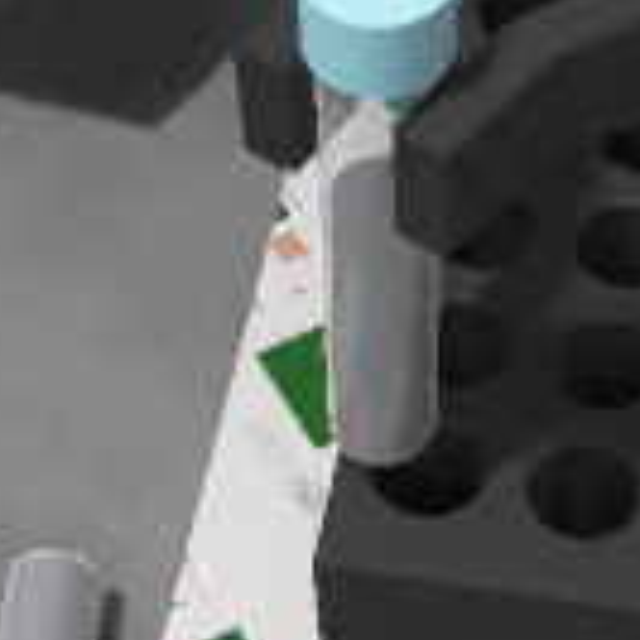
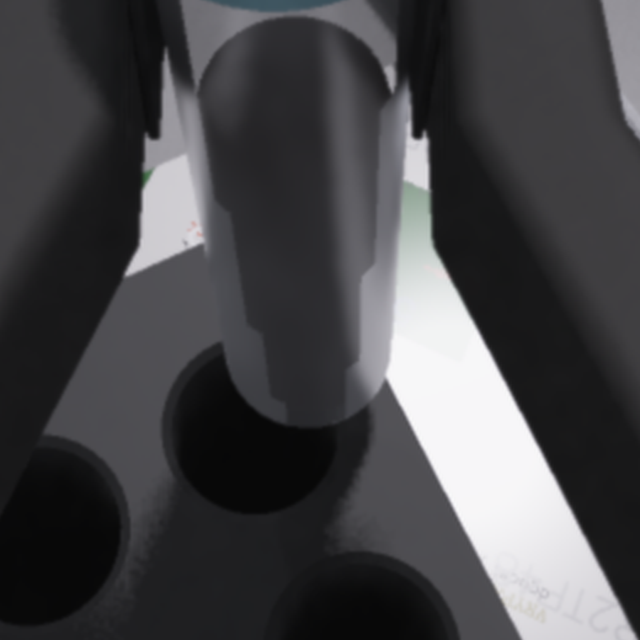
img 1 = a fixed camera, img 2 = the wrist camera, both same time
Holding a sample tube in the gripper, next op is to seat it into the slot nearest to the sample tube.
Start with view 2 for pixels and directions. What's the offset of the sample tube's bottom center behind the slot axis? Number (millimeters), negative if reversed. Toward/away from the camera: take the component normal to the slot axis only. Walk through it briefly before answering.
View 2: bottom at [308, 345], slot at [255, 425]
View 1: bottom at [382, 423], slot at [430, 466]
Let g be the gap along the axis, d the offset away from view 2's camera, and s the offset to the right in view 2
s ≈ 6.2 mm
In view 2 it looks 8.1 mm out along the axis: 0.27 g + 0.96 d - 0.05 s = 8.1
In view 1 it looks 7.6 mm out along the axis: 0.56 g - 0.67 d + 0.5 s = 7.6
Solving: g = 13.9 mm, d = 4.9 mm
So: +4.9
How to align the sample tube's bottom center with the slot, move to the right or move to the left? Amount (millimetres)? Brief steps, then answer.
Bottom at [308, 345], slot at [255, 425]
Gap along the axis ≈ 14.0 mm
Pushed straight in, it lands at [307, 383]
Its miss has a component of 52.8 px to the right
Scale that way ≈ 8.57 px/mm
Offset = 52.8 / 8.57 = 6.2 mm
So: left, 6.2 mm
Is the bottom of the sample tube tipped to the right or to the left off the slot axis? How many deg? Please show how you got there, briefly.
Bottom at [308, 345]
50 mm back along its center line: [297, 163]
If it were straight, that would be at [315, 162]
The difference has a component of 17.8 px to the left
At about 11.6 px/mm, that's 17.8 / 11.6 = 1.5 mm
Its rear end leans asin(1.5 / 50) = 2° that way, so its bottom points to the right
So: right, 2 degrees
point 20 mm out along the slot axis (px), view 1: [428, 400]
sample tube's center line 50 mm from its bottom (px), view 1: [381, 245]
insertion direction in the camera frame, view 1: [0.03, 0.56, 0.82]
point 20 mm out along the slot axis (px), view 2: [252, 373]
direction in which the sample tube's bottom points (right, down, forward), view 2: [0.03, 0.53, 0.85]
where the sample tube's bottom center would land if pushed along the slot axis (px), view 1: [385, 468]
